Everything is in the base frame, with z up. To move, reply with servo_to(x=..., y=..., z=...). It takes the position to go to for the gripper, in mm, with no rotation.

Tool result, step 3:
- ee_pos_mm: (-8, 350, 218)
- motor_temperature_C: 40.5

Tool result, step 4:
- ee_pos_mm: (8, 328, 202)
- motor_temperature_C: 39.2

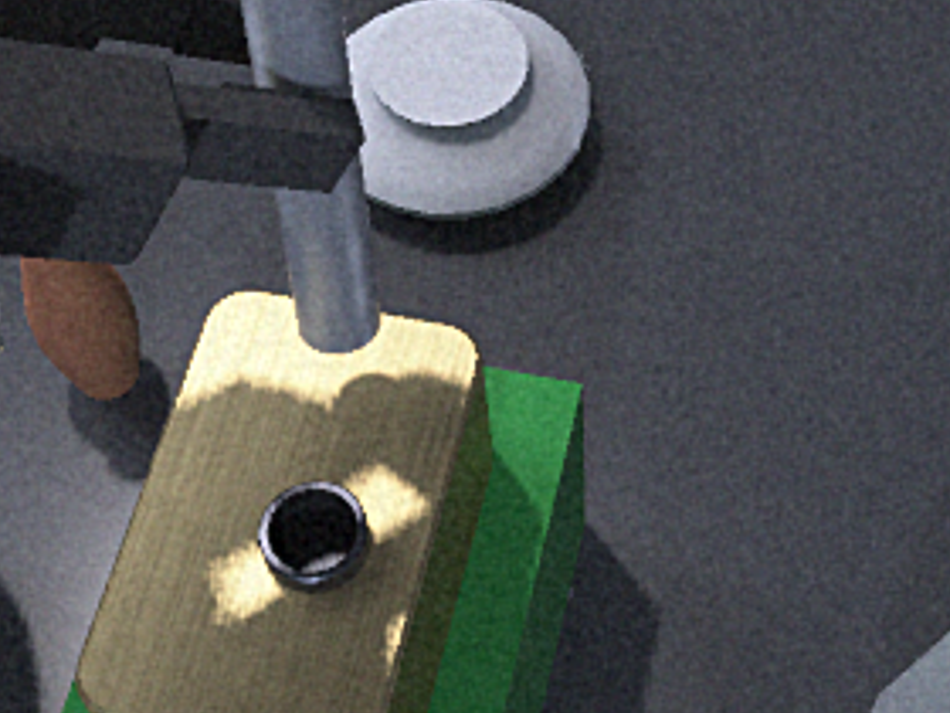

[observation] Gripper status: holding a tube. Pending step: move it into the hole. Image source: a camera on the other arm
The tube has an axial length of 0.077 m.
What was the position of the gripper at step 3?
(-8, 350, 218)

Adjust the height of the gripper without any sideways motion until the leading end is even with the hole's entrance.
servo_to(x=8, y=328, z=191)
